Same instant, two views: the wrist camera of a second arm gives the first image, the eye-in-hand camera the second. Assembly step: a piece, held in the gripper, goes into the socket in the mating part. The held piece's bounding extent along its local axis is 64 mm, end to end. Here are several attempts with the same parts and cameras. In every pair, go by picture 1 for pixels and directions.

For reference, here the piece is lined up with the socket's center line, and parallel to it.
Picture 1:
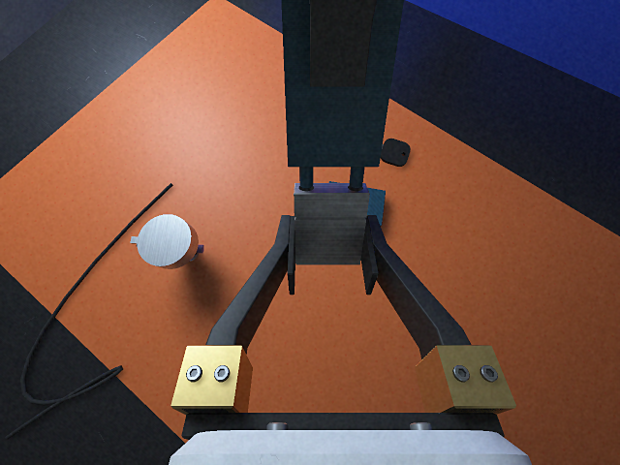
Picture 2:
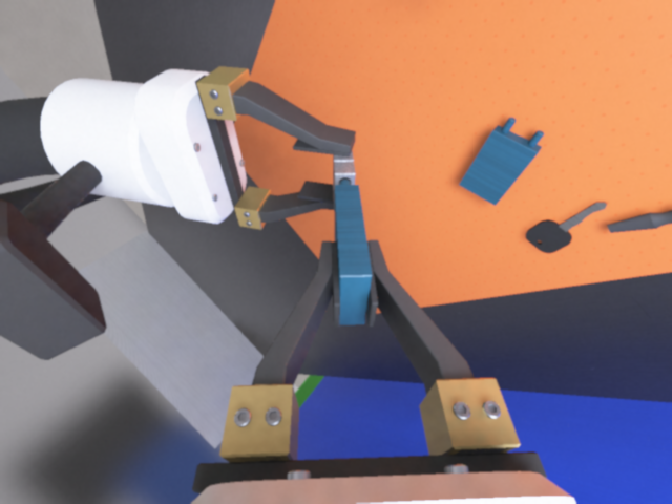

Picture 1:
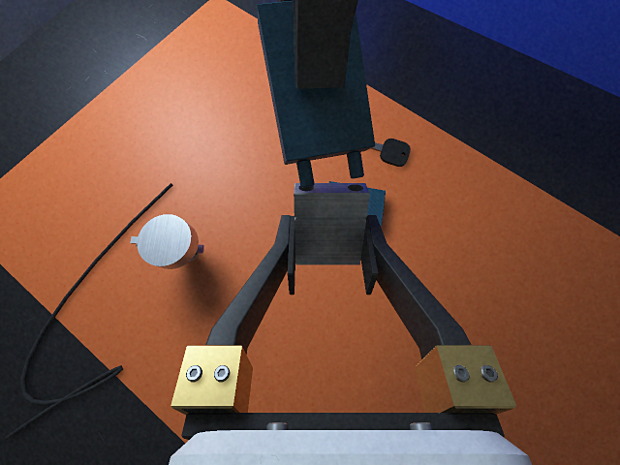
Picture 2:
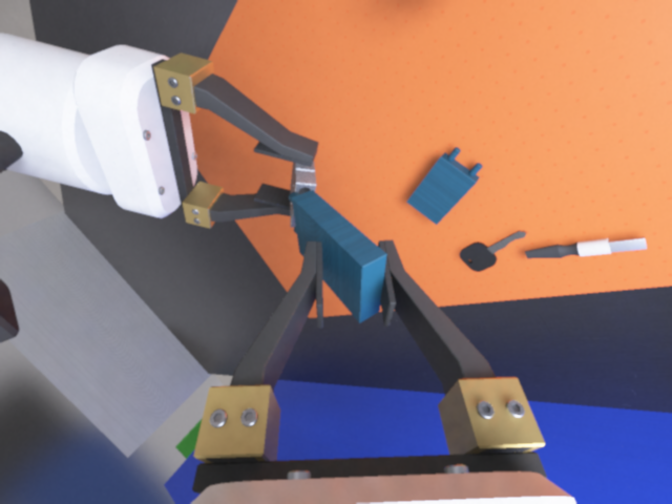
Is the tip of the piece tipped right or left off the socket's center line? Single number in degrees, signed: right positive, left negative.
12.7
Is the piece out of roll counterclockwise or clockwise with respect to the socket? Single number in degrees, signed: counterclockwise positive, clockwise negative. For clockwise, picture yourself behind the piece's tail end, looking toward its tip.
10.8
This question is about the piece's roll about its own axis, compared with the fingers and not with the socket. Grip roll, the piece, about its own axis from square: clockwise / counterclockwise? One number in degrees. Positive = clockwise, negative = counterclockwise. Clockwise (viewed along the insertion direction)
-1.9
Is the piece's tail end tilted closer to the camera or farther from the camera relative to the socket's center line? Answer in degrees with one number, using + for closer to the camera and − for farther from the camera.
-25.6
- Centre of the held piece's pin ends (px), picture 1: (332, 182)
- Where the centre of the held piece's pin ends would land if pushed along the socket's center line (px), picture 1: (332, 191)

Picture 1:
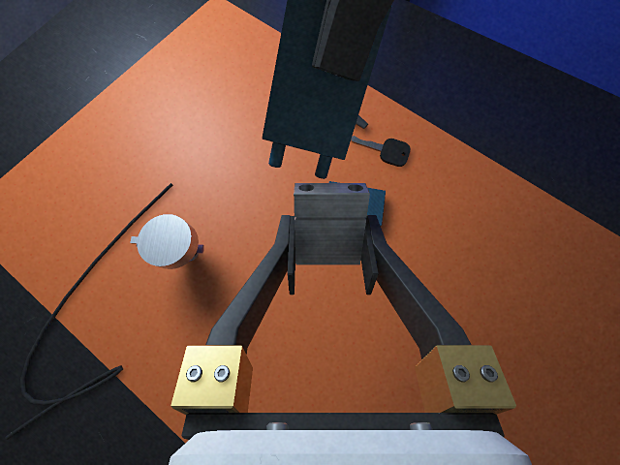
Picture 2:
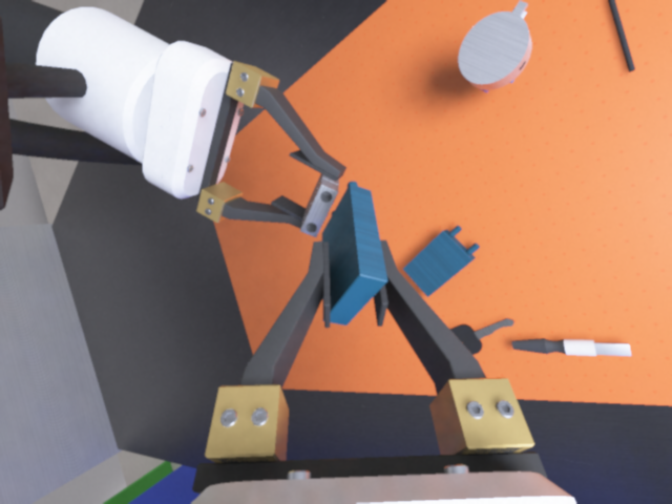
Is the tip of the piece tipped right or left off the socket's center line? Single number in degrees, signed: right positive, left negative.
-14.1
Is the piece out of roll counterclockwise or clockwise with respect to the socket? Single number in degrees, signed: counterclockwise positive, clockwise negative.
1.3
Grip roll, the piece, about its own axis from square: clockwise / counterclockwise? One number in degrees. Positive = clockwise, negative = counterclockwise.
23.2
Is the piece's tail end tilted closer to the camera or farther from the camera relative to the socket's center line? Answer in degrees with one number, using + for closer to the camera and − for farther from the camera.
-10.6
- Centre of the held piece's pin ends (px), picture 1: (297, 171)
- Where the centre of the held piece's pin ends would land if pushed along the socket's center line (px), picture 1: (297, 179)

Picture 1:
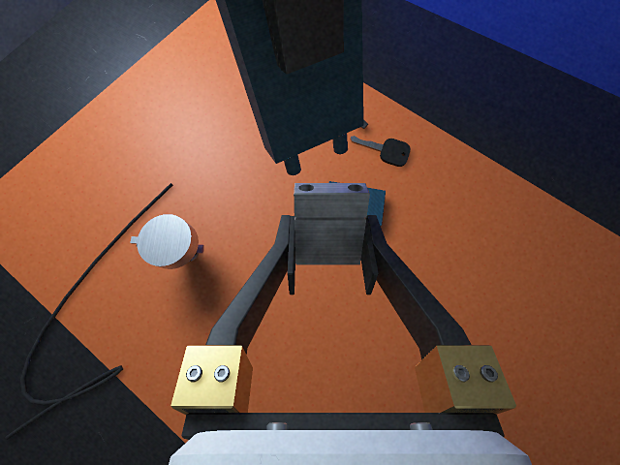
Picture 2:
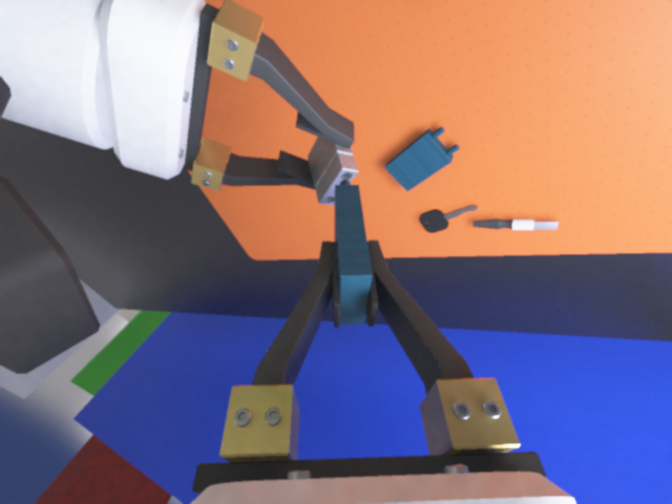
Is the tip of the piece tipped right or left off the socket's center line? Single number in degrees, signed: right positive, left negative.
8.5
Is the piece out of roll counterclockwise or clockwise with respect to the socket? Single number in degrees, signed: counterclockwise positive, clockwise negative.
24.5
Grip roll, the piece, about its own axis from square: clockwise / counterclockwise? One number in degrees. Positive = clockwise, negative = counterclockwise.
0.0
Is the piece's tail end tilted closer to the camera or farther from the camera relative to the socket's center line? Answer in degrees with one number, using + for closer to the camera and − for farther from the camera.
17.2
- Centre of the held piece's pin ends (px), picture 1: (318, 161)
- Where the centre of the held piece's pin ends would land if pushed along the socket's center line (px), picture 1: (317, 189)
